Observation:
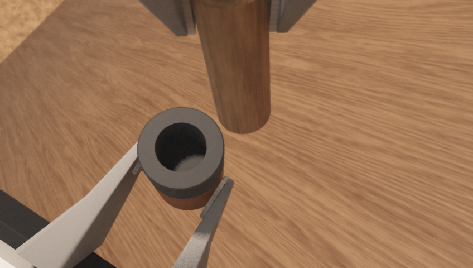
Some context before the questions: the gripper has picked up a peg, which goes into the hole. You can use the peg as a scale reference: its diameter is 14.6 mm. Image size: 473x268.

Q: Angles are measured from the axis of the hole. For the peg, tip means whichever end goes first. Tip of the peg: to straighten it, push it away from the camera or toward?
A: Away
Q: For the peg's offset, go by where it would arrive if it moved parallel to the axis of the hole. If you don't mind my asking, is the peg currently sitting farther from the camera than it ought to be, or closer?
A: farther
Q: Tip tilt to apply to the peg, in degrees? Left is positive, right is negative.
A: +6°
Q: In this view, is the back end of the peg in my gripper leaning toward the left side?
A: Yes
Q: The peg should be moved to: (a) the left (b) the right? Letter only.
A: a
